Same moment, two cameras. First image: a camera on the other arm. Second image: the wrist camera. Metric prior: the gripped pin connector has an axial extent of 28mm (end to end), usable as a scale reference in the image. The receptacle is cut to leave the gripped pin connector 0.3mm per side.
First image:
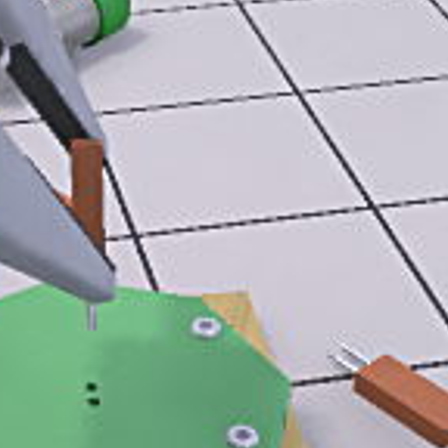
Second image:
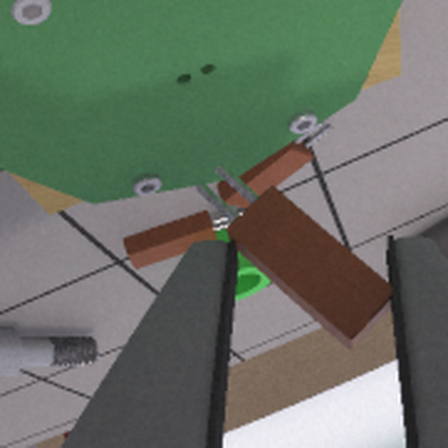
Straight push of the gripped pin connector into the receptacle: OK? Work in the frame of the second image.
No. Swing the gripped pin connector's rear end 24.9° left, pivoting on its leading end. Roll it 5.3° counterclockwise, as seen from its rear end. Shift the gripped pin connector 2.8 mm right. Then push it straight in.
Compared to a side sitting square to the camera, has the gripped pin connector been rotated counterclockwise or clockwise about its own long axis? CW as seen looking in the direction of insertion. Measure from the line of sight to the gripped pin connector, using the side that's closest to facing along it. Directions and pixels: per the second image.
Clockwise
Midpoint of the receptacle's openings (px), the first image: (92, 393)
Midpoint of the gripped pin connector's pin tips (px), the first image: (91, 326)
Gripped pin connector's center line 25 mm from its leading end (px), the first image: (86, 158)
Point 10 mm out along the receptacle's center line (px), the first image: (91, 345)
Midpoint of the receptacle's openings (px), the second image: (195, 74)
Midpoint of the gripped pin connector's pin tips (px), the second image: (209, 177)
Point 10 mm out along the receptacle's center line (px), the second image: (216, 132)
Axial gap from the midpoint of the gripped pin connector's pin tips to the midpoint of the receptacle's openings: 15.9 mm
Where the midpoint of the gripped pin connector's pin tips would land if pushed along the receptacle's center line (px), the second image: (176, 81)
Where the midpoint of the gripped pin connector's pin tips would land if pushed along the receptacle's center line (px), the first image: (93, 405)
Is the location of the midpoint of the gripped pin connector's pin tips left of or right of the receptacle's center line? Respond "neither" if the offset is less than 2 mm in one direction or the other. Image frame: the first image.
neither
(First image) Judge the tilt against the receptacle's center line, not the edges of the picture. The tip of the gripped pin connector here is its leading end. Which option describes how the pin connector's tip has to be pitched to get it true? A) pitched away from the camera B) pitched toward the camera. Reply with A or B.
A
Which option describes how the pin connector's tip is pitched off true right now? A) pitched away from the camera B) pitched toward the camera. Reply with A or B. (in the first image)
B
